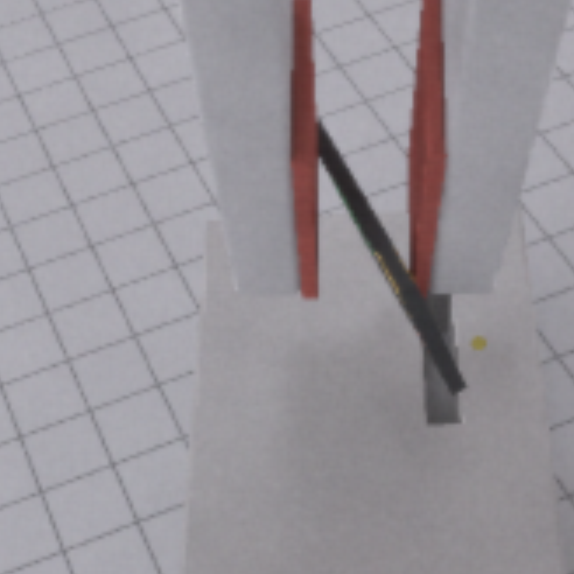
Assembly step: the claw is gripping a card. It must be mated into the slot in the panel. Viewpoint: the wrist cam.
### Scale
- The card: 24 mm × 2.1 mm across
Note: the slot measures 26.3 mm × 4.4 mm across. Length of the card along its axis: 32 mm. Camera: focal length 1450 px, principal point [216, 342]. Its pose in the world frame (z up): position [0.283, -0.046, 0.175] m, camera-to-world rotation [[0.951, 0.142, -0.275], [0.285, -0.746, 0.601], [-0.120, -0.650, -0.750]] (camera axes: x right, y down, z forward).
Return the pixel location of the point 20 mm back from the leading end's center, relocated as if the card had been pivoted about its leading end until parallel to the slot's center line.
[413, 203]
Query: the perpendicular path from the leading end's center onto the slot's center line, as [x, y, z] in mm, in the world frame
[1.9, 5.1, 0.0]
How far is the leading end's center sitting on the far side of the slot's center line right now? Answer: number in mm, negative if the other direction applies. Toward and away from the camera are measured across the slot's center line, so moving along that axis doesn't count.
-5
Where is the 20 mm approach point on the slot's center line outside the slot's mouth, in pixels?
[438, 241]
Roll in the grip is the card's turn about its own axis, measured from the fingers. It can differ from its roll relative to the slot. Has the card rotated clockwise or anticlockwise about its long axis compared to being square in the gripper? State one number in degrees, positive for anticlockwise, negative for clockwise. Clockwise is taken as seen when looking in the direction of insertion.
26
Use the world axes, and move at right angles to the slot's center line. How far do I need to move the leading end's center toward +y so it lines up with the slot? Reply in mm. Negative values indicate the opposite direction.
5
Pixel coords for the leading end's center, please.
[416, 316]
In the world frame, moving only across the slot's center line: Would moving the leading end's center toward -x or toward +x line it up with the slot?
+x
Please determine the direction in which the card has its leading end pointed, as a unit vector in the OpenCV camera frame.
[0.32, 0.37, 0.87]
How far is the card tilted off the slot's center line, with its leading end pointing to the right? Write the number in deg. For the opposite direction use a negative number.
11
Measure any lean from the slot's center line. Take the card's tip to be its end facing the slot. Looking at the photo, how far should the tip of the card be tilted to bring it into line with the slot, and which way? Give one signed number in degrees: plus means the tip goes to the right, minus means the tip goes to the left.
-11°
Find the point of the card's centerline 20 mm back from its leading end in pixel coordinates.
[381, 249]
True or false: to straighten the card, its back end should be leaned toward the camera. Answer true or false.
false
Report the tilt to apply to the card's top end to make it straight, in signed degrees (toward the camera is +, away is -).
-18°
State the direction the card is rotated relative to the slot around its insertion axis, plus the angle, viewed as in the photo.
counterclockwise, 23°
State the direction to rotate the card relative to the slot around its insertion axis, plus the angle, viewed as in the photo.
clockwise, 23°
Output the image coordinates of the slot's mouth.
[439, 345]
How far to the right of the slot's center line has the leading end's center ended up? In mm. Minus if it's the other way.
-3
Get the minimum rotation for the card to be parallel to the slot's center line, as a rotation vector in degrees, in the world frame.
[-20, 7, 0]
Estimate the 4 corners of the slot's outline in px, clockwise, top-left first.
[418, 275], [450, 274], [461, 422], [426, 423]
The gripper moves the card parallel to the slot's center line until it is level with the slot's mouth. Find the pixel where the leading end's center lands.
[417, 372]
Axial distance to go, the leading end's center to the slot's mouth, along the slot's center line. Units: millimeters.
11 mm
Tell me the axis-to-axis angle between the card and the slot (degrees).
21
